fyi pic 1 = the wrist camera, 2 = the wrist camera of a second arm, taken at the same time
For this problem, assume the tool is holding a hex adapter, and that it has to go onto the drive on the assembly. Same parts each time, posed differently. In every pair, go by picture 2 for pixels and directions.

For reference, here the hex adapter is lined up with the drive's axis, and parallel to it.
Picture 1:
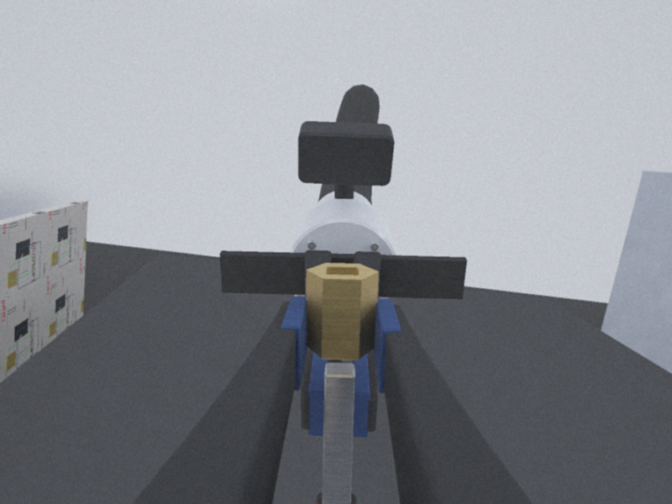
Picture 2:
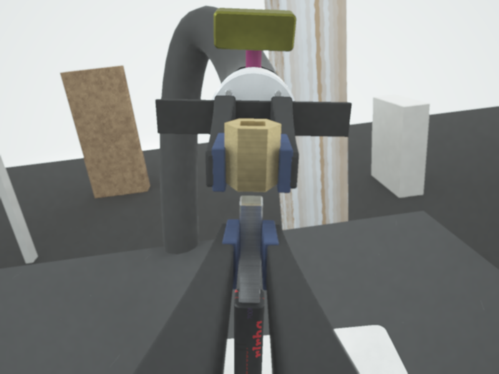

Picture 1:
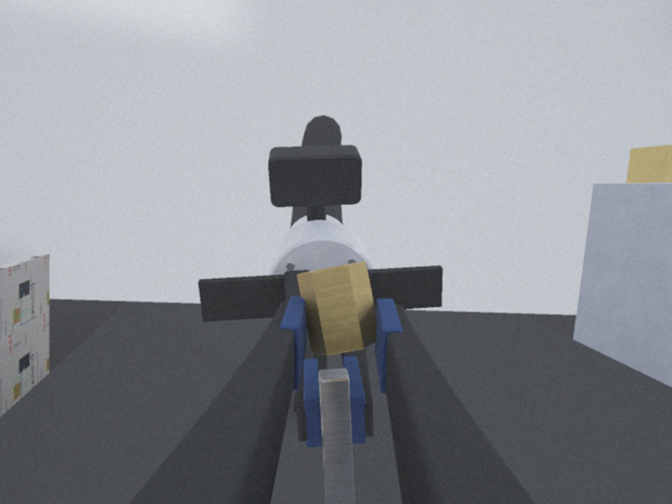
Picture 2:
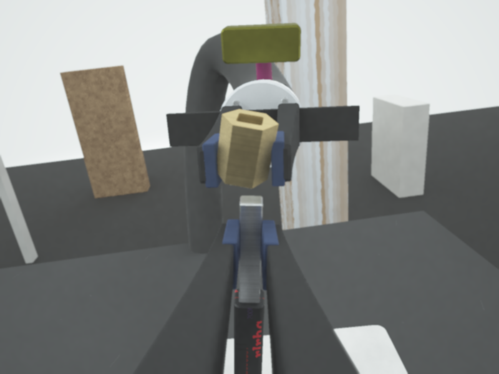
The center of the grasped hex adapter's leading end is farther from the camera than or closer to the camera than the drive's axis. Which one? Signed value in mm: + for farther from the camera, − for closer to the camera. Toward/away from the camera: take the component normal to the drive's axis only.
2.6
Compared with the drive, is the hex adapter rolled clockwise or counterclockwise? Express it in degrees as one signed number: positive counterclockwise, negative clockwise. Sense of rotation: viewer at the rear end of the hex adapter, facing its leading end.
-4
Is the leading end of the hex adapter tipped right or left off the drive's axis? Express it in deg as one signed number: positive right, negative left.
-7
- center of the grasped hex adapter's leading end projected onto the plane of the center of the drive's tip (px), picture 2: (241, 197)

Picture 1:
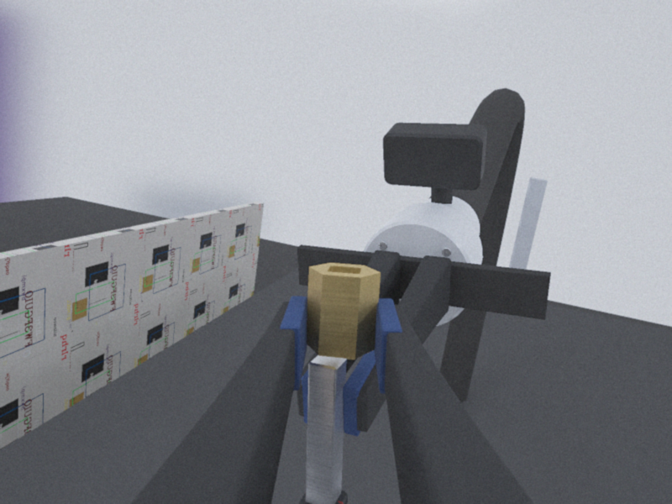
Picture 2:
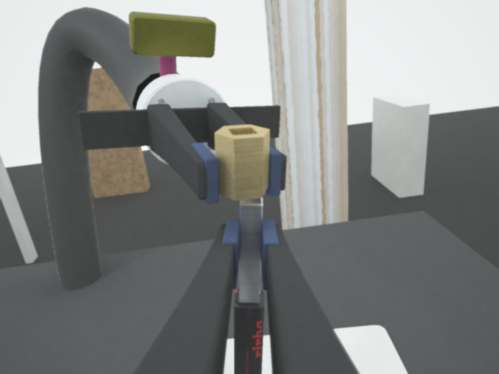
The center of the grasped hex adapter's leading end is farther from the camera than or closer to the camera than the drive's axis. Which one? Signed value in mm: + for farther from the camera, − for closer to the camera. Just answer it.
-0.7
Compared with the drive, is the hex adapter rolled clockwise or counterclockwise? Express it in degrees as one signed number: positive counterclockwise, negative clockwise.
16
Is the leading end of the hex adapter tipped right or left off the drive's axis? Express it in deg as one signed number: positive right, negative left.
1
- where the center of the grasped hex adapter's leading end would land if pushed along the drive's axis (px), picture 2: (242, 200)

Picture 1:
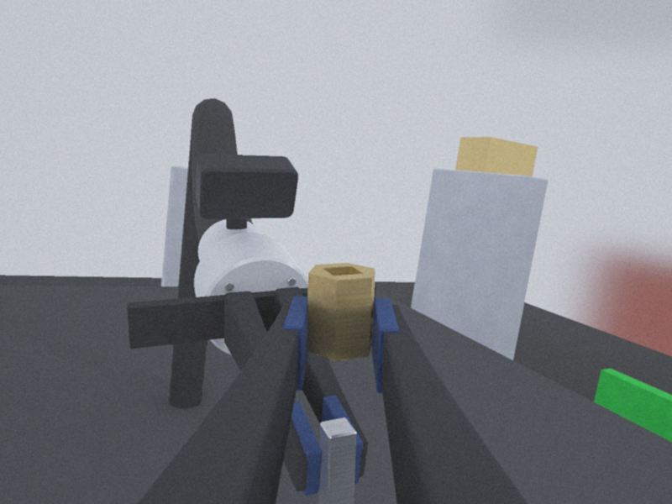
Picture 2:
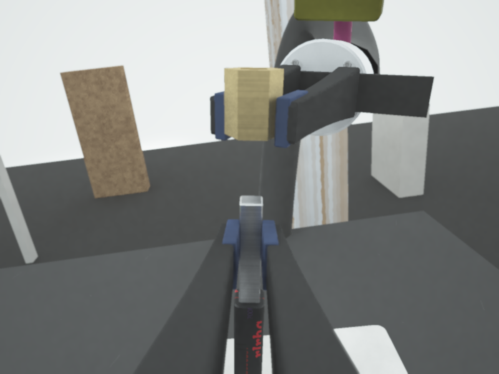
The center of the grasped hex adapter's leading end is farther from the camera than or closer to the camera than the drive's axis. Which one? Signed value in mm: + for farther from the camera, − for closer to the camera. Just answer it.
0.1
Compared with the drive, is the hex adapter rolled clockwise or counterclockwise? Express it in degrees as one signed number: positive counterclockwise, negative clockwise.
0
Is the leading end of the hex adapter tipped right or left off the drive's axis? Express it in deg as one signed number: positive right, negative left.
0
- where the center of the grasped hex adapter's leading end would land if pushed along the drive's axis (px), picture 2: (251, 199)

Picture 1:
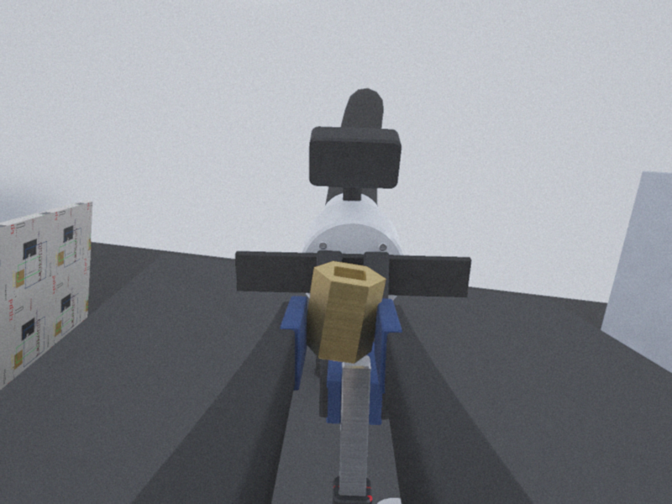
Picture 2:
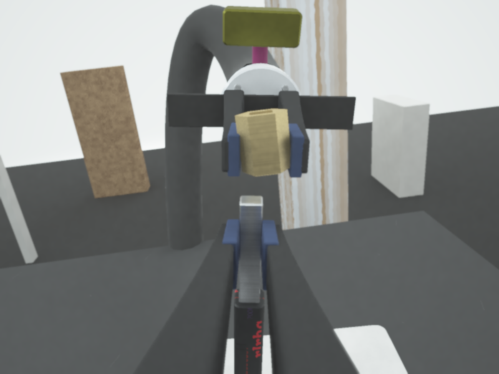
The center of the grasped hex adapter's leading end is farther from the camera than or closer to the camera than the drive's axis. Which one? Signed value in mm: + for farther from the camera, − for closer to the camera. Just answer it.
11.6
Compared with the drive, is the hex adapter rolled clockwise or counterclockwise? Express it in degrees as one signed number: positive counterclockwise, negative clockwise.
0
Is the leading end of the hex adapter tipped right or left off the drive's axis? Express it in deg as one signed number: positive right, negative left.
8
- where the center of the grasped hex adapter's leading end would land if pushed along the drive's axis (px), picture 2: (266, 189)

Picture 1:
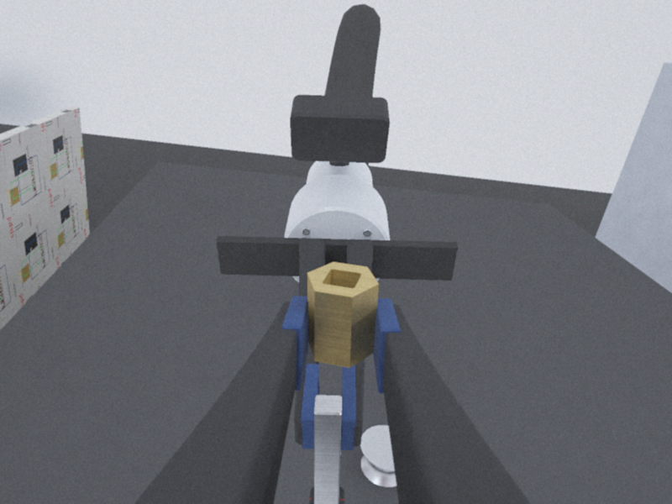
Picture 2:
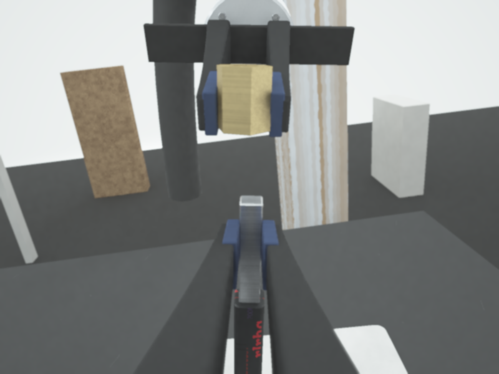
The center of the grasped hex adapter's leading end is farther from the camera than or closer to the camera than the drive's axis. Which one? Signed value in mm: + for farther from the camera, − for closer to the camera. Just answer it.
5.2
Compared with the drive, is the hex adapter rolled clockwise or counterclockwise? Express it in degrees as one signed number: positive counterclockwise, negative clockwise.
-15
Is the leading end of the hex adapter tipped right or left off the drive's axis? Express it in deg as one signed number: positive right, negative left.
0
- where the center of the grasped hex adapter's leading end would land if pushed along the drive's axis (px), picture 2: (242, 194)
